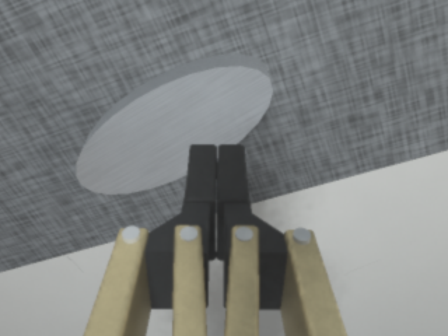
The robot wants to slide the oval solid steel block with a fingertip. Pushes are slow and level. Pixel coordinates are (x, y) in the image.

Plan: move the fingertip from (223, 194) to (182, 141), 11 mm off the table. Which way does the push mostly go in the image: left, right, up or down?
up

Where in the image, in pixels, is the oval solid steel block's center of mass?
(169, 128)

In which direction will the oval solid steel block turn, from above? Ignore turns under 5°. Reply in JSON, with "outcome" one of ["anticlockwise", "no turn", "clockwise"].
{"outcome": "no turn"}
